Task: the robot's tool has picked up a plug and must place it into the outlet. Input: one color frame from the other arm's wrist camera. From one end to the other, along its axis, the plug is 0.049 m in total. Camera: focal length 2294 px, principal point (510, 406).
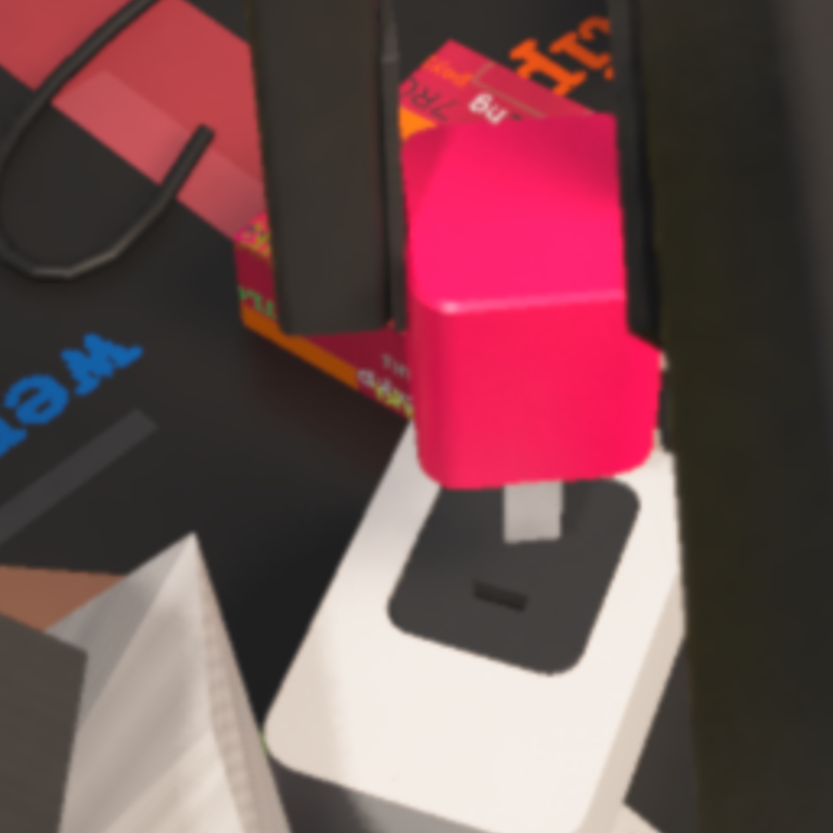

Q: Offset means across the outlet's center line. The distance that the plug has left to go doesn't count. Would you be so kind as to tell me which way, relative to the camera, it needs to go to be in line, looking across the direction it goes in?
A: Toward the camera
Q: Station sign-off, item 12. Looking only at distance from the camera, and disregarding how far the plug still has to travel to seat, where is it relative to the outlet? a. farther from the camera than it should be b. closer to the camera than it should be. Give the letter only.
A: a
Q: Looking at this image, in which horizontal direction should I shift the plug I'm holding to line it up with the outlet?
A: To the left.
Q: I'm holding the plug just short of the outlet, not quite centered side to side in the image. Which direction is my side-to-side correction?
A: Leftward.
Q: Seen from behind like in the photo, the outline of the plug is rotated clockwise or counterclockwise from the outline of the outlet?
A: counterclockwise
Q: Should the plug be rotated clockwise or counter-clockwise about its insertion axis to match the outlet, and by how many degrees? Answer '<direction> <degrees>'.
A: clockwise 26
